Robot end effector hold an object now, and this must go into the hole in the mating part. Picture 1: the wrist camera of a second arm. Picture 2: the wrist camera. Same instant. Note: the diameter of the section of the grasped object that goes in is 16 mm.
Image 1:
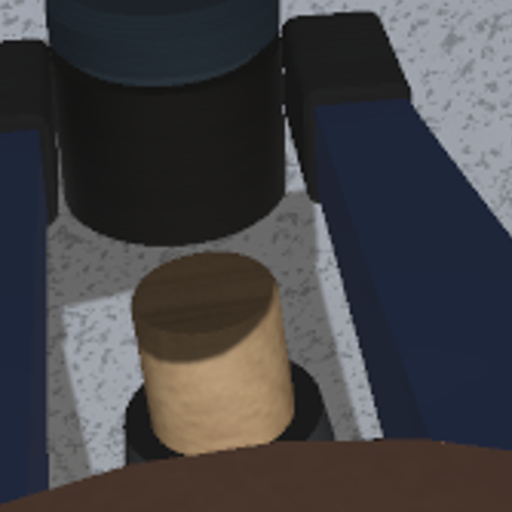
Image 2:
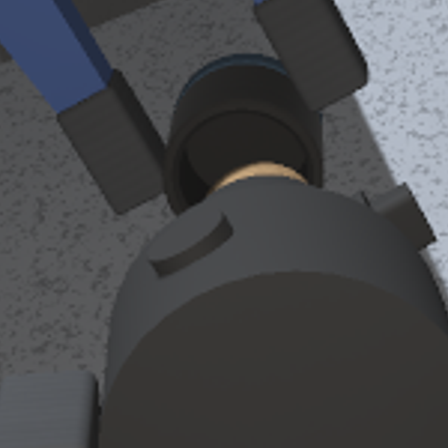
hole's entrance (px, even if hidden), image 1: (175,187)
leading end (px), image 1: (203,291)
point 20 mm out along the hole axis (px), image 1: (186,348)
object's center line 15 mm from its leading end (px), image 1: (221,404)
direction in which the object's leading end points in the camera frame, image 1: [-0.15, -0.89, -0.42]
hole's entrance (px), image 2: (243,177)
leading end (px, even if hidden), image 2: (261,218)
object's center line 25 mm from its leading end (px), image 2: (270,286)
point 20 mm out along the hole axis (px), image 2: (238,231)
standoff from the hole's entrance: 14 mm
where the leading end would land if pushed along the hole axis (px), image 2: (263,181)
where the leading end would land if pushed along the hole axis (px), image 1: (195,176)

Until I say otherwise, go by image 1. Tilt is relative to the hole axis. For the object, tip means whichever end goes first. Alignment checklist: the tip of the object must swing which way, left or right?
right

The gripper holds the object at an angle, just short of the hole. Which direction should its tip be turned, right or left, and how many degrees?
Right, 5 degrees

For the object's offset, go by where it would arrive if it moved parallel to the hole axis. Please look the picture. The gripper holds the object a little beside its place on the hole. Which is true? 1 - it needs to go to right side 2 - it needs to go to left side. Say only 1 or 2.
2

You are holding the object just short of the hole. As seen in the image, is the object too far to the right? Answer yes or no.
Yes

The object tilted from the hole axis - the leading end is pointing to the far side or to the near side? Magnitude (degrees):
0°

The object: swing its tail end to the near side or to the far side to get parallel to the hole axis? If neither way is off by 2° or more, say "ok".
ok

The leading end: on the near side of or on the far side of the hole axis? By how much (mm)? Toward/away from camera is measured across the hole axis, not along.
2 mm to the far side
